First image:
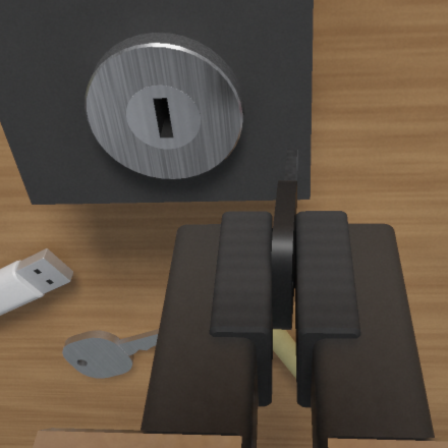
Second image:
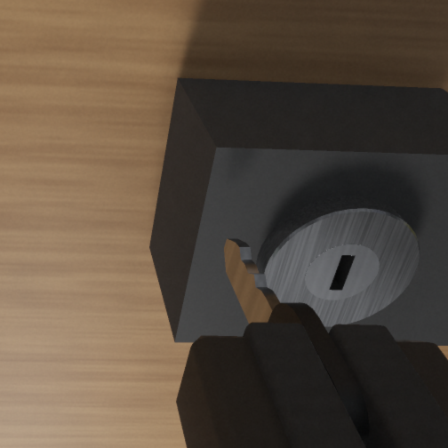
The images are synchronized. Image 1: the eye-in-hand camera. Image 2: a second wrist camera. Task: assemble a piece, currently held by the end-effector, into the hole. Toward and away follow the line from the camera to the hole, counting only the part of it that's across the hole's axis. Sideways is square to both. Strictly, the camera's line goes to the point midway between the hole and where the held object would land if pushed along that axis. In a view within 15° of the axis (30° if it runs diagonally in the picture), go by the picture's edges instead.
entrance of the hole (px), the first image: (163, 118)
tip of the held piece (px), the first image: (293, 157)
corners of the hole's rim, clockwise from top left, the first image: (152, 98), (167, 97), (173, 137), (160, 137)
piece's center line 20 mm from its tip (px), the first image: (287, 223)
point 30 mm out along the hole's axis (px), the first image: (136, 228)
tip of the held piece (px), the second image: (230, 243)
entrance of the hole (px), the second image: (341, 272)
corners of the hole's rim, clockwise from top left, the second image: (341, 254), (355, 255), (342, 290), (328, 289)
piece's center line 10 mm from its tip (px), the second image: (252, 288)
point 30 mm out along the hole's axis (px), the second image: (446, 425)
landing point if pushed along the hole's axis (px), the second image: (226, 235)
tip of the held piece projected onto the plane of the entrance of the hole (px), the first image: (292, 151)

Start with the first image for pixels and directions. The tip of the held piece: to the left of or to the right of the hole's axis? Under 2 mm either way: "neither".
right

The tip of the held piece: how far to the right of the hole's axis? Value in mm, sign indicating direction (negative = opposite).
25

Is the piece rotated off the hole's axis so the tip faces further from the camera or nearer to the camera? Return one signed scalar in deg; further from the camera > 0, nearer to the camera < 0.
4

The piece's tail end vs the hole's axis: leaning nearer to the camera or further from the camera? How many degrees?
4° nearer

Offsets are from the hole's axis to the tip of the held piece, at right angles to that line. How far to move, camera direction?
4 mm toward the camera.

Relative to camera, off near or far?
Far

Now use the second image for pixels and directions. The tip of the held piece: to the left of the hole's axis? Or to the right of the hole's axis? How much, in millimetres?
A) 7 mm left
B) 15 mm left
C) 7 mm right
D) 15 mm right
B

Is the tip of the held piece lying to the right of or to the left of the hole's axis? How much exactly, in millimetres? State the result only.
15 mm left
